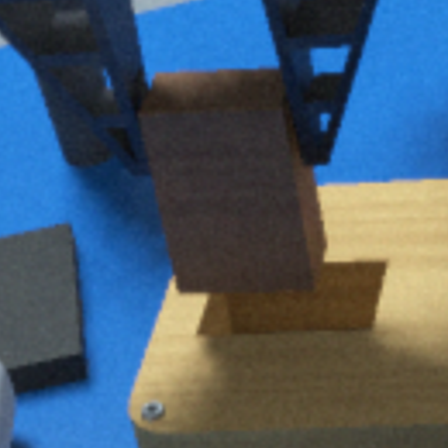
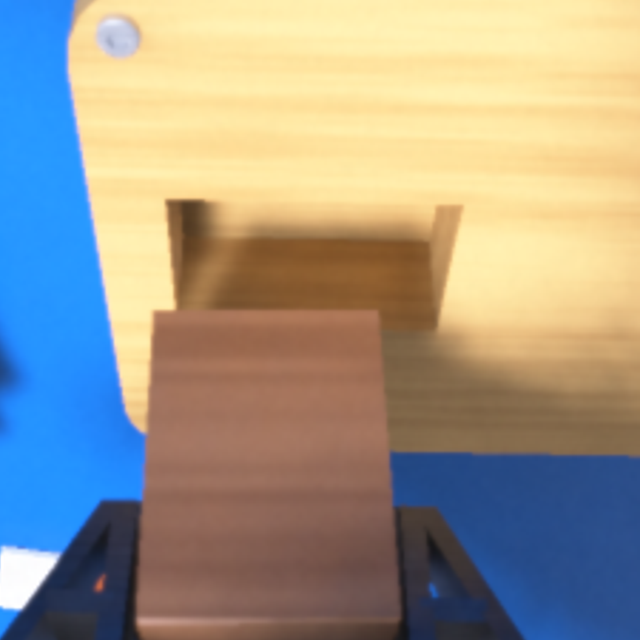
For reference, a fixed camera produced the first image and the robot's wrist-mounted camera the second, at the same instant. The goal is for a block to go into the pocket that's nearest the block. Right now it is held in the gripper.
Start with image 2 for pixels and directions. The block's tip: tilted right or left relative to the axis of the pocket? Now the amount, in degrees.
Left, 1°

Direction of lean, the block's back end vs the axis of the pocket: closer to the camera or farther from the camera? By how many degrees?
0°

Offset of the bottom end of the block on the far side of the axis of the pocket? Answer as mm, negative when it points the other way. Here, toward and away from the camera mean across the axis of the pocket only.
3.6
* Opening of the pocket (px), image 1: [293, 297]
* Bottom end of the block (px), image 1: [253, 271]
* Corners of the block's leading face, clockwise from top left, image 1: [195, 252], [325, 249], [313, 291], [180, 294]
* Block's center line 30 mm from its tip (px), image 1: [226, 135]
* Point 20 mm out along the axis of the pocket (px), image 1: [274, 209]
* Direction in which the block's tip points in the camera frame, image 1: [0.13, 0.82, 0.55]
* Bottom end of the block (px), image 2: [265, 346]
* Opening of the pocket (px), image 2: [310, 269]
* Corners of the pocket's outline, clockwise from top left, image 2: [165, 199], [463, 204], [436, 331], [176, 326]
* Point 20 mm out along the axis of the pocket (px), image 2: [311, 403]
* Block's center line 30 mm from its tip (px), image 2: [267, 567]
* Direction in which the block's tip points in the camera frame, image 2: [-0.01, -0.87, 0.49]
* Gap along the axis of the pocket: 9.0 mm
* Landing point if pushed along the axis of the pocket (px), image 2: [266, 290]
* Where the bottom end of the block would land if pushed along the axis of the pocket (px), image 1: [262, 310]
